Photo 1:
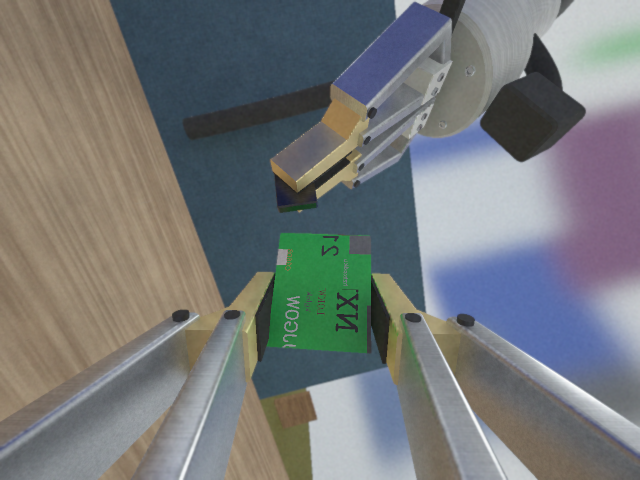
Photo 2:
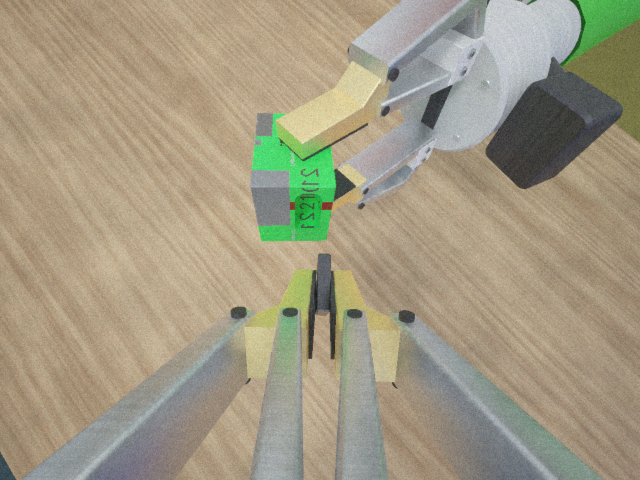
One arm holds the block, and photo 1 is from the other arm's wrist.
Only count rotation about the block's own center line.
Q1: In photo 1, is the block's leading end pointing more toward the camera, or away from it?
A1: Toward
